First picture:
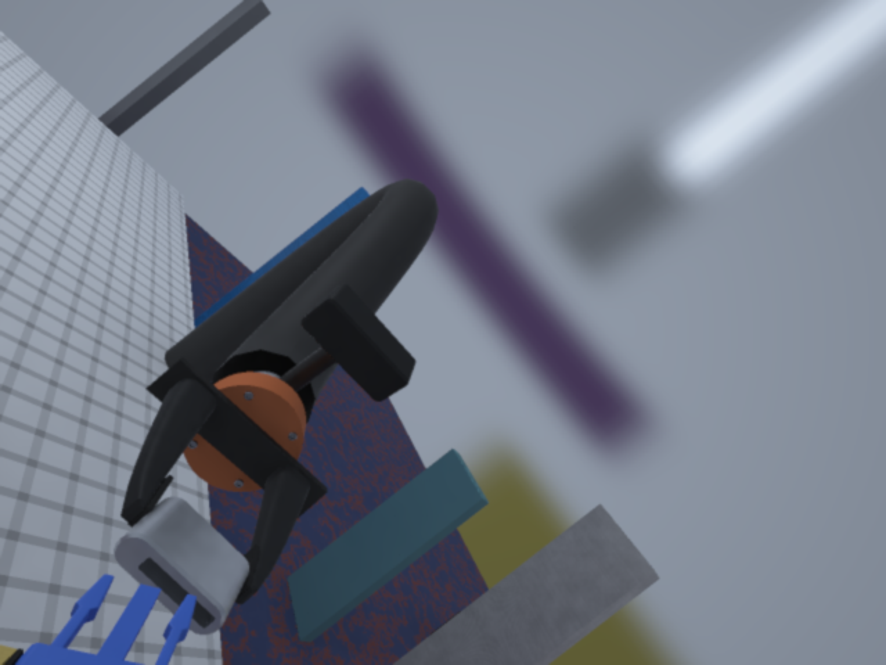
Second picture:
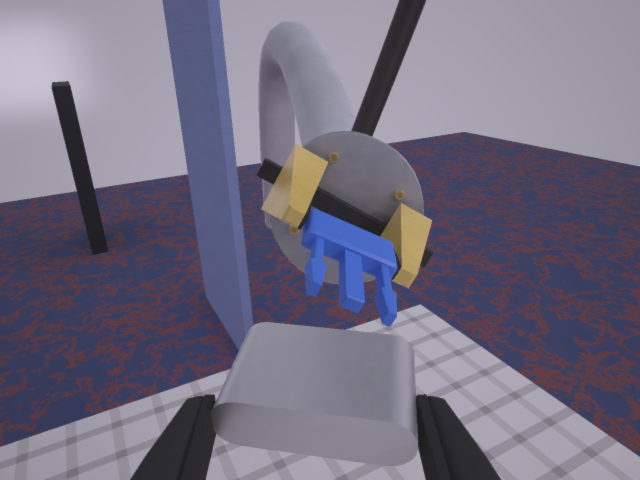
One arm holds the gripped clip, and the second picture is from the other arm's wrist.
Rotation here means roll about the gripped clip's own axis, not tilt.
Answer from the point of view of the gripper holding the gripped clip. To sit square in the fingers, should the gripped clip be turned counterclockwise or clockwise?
counterclockwise

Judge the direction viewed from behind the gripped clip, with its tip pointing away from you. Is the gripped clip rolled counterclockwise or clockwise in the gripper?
clockwise

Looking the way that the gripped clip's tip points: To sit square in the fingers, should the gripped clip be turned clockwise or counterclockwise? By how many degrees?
counterclockwise, 3 degrees

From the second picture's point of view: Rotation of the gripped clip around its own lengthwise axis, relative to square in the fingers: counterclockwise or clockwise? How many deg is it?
counterclockwise, 3 degrees
